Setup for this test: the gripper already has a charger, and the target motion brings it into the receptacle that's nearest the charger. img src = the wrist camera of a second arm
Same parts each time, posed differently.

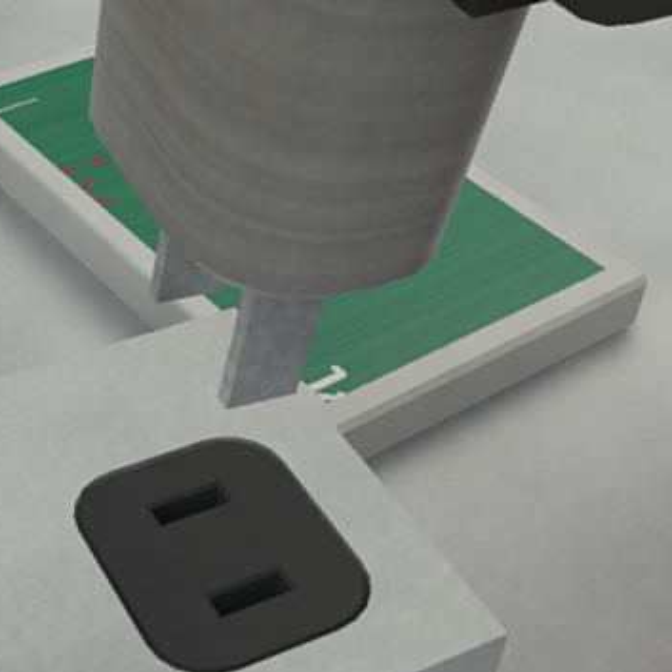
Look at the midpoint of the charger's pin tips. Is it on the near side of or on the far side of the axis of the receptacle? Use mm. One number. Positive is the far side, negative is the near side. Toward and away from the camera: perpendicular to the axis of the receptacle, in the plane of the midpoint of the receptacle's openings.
-0.1
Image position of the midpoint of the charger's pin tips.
x=220, y=345
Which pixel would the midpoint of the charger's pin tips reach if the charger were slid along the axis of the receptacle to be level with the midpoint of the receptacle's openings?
x=216, y=547
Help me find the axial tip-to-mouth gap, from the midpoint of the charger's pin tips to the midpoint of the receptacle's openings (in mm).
24.2

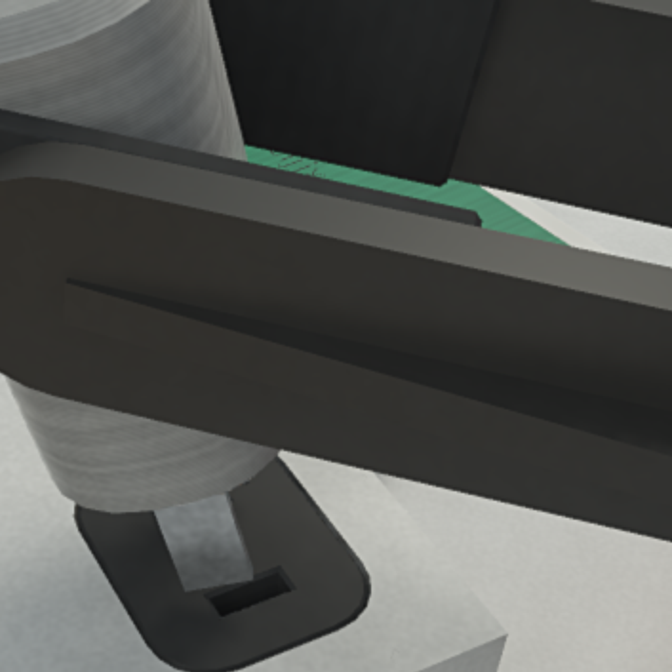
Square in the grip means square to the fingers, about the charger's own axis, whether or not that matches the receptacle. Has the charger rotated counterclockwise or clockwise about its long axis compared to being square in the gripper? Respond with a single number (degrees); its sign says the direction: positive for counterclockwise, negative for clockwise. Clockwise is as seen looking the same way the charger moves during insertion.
11
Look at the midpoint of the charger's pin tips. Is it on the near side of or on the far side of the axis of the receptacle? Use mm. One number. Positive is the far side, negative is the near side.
0.0
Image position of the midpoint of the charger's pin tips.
x=219, y=532
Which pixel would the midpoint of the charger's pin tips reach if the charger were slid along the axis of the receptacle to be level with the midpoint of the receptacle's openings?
x=218, y=546
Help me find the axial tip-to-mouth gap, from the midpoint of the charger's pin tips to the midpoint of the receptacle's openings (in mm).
1.8
